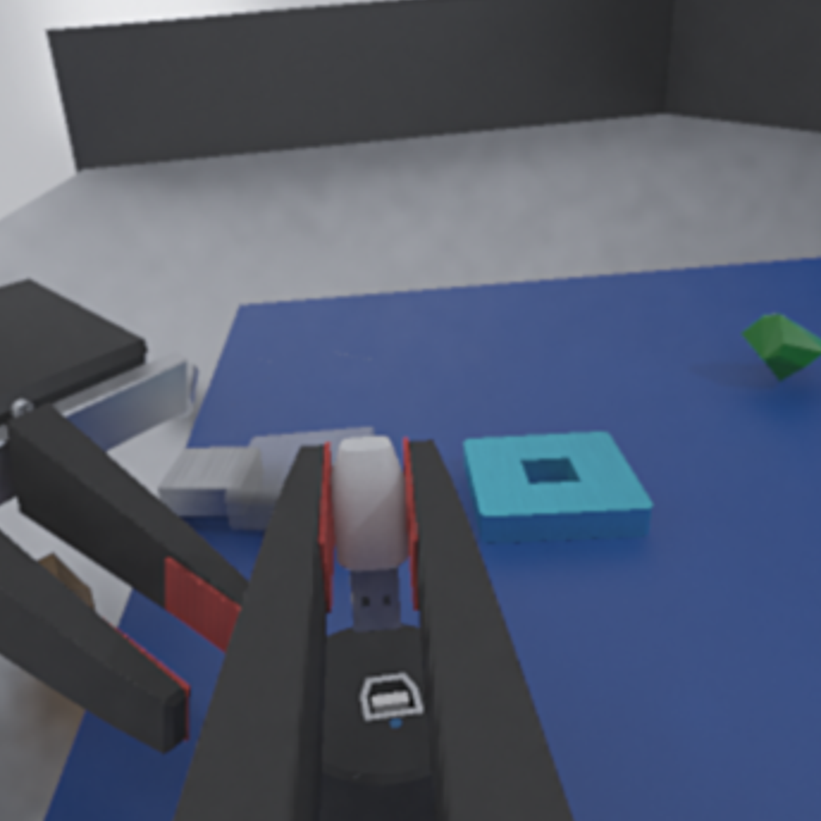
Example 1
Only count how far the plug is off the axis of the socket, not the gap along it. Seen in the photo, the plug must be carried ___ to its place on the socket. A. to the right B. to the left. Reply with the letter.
A
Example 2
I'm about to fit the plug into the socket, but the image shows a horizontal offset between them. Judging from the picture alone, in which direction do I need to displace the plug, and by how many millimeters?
Right, 1.4 mm.
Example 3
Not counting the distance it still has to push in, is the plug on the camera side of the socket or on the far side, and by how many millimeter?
On the camera side, 1.1 mm.
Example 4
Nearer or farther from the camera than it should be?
nearer
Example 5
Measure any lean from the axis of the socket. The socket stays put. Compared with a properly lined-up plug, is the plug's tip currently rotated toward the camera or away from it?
The tip is rotated 9° toward the camera.
